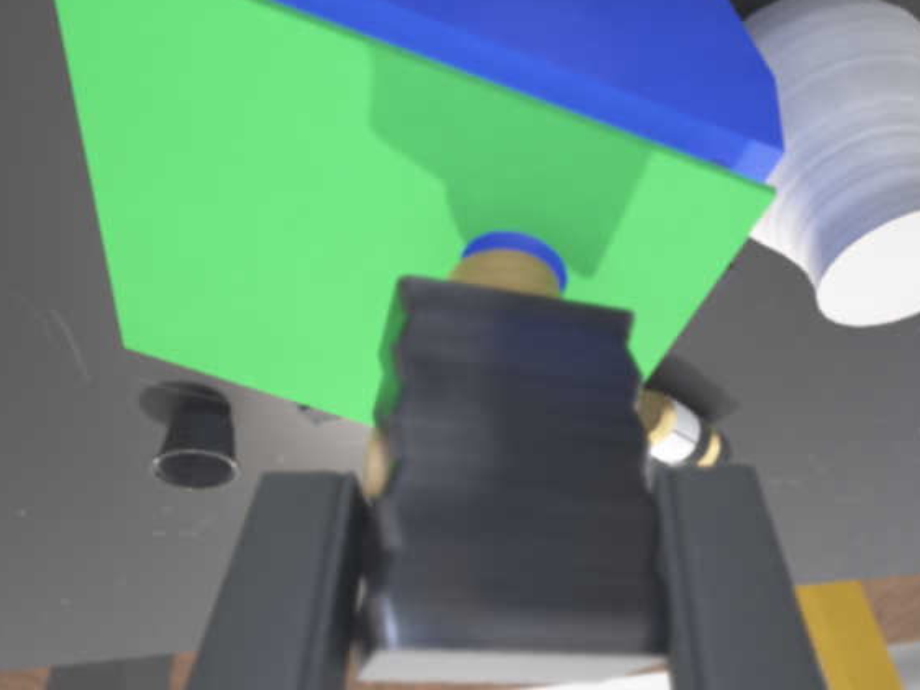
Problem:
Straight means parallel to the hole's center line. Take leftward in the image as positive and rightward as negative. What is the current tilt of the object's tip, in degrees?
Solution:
13°

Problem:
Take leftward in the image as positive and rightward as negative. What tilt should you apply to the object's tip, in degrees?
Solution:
-13°

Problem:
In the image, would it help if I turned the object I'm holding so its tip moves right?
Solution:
Yes

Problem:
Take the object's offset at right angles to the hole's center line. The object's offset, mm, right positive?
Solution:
-1.1 mm

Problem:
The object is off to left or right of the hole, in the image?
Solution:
Left

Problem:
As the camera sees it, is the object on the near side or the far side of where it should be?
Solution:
the near side

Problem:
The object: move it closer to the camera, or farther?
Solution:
Farther

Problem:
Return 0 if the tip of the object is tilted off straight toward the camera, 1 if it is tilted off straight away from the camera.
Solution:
0

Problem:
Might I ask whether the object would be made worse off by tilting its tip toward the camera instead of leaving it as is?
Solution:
Yes

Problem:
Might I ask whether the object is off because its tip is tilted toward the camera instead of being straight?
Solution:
Yes
